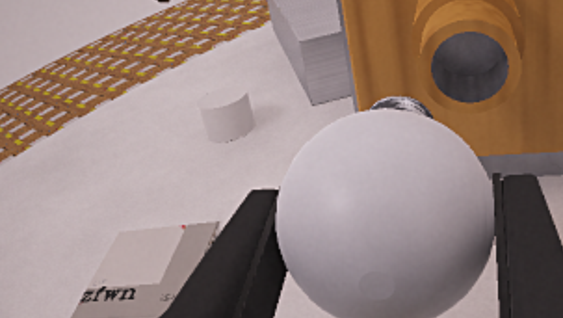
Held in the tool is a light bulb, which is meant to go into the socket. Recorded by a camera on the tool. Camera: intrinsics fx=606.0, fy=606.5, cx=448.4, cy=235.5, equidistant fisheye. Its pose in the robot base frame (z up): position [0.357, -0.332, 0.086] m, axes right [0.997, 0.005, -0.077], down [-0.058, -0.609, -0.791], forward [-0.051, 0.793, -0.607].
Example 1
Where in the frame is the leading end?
(399, 129)

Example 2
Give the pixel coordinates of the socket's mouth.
(469, 68)

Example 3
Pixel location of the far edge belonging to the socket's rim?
(466, 102)

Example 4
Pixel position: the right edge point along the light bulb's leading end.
(435, 130)

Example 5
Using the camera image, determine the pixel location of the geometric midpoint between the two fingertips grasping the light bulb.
(391, 201)

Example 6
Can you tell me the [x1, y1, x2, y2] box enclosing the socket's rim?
[431, 31, 508, 102]

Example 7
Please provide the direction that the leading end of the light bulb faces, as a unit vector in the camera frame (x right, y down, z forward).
[-0.01, -0.54, 0.84]

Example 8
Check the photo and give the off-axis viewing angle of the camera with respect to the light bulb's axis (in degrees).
23°

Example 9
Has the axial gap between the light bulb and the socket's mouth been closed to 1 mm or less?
no

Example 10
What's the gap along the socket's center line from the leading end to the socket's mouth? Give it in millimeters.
10 mm

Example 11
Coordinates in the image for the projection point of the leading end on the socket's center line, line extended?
(471, 93)

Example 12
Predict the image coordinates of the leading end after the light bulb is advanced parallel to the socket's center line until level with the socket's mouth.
(403, 101)

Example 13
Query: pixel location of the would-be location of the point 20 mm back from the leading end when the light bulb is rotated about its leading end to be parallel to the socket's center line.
(387, 200)

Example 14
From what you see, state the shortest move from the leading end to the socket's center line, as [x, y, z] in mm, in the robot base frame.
[11.7, 0.0, 5.3]

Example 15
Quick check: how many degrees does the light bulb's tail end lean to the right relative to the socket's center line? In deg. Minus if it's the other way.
1

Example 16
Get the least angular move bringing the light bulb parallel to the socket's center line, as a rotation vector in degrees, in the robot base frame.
[5, 0, -1]

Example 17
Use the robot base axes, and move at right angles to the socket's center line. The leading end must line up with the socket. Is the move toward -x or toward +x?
+x

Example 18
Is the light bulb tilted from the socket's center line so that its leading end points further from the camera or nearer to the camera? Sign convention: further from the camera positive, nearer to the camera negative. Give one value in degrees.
5

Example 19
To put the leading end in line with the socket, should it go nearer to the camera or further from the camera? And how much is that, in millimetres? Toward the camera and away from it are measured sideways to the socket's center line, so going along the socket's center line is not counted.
nearer, 7 mm

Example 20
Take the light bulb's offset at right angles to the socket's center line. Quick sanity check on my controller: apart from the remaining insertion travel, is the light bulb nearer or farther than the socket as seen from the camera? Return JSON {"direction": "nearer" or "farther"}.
{"direction": "farther"}
